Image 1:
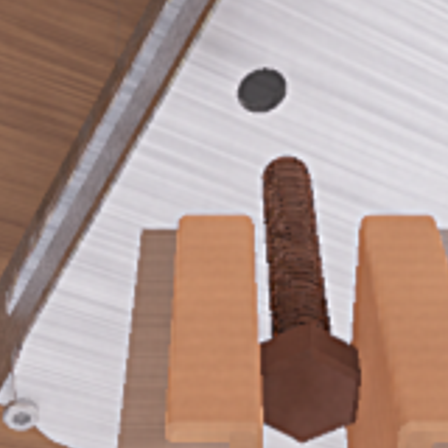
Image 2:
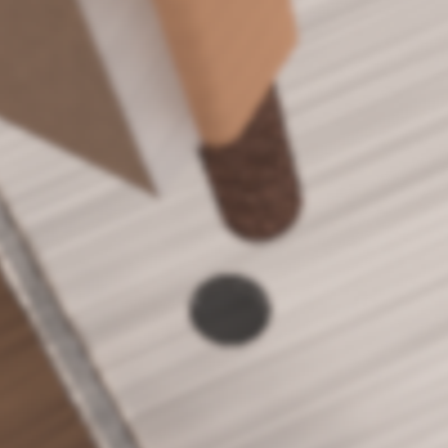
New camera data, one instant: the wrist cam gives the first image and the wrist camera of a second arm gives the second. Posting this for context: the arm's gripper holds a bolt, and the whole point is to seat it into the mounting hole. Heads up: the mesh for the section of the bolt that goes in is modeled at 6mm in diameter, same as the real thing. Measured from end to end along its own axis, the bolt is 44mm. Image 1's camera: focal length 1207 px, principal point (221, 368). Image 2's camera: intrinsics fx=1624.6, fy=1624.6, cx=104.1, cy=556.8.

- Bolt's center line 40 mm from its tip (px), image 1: (304, 373)

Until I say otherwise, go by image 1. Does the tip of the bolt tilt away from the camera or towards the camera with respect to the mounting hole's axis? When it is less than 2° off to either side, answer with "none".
Away

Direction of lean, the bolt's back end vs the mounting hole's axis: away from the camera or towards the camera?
Towards
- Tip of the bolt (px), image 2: (261, 206)

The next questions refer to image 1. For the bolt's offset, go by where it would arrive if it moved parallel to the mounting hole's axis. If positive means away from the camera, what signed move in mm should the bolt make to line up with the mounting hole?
-2 mm

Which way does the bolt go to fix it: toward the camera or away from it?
Toward the camera, 2 mm.
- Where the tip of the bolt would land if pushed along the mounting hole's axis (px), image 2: (247, 325)
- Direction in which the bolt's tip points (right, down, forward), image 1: [0.00, -0.58, 0.81]
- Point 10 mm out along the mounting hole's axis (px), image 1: (278, 132)
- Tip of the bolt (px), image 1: (286, 176)
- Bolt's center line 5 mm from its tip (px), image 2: (250, 169)

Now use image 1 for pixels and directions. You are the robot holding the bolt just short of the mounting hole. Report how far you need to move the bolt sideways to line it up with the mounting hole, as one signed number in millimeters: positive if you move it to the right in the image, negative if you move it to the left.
+1 mm

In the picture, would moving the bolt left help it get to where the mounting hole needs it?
No
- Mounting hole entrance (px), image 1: (262, 91)
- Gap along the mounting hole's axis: 17 mm
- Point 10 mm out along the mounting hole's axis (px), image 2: (236, 241)

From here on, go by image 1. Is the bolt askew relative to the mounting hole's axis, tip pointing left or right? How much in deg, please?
Right, 7°
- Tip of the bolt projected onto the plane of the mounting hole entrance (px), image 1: (258, 104)
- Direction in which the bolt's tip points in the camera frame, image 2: [0.23, 0.27, 0.93]
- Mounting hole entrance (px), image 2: (230, 309)

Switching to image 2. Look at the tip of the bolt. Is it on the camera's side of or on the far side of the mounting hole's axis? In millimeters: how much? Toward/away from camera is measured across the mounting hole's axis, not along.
Camera's side, 1 mm

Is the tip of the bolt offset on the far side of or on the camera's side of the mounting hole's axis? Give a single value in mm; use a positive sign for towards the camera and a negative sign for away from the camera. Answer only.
+1
